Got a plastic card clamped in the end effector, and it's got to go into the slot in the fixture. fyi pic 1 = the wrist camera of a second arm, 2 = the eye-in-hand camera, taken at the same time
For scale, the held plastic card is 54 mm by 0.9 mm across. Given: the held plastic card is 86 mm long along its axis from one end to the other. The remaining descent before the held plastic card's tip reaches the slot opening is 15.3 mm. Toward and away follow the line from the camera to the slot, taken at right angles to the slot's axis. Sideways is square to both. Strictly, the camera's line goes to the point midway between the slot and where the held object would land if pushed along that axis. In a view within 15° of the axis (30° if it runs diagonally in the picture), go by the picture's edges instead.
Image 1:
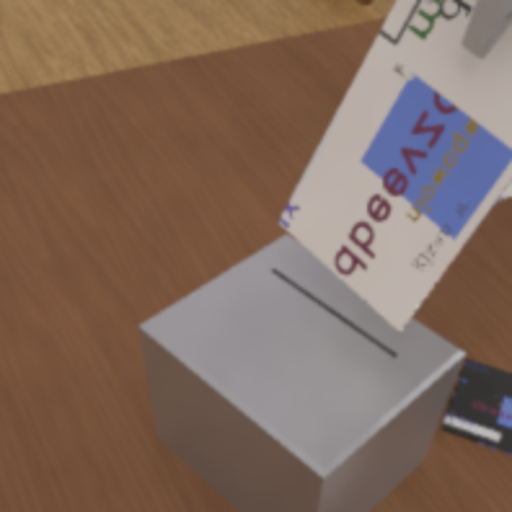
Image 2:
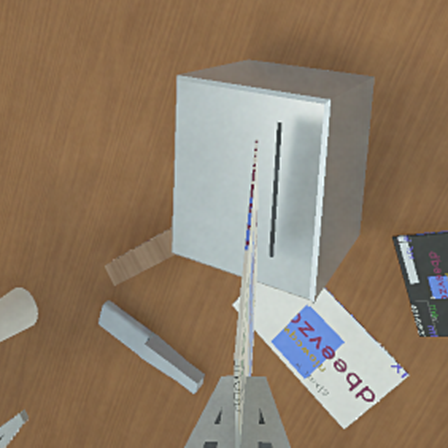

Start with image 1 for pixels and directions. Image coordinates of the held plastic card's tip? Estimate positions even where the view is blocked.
(337, 275)
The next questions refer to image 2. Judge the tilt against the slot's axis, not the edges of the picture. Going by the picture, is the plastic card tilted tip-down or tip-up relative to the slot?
tip-up
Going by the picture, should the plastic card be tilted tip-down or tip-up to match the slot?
tip-down
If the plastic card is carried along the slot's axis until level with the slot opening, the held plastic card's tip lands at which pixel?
(275, 191)
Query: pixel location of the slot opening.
(275, 191)
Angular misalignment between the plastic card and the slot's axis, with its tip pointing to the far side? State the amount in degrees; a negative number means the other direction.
12
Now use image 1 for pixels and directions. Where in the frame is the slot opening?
(331, 311)
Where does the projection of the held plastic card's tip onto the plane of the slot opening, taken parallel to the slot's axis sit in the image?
(332, 311)
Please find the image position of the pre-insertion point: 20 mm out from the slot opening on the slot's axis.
(338, 263)
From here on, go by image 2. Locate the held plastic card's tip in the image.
(256, 206)
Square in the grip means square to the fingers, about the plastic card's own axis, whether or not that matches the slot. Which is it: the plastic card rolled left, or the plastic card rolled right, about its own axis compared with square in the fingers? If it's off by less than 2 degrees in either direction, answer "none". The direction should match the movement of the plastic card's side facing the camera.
none
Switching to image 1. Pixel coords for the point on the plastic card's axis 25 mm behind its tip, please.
(381, 205)
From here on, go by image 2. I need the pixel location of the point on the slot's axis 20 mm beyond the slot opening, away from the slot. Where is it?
(250, 211)
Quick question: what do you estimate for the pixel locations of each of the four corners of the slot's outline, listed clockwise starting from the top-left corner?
(277, 122), (282, 123), (273, 257), (268, 255)
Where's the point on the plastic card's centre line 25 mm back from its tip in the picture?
(253, 253)
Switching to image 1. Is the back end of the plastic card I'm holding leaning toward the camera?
No.
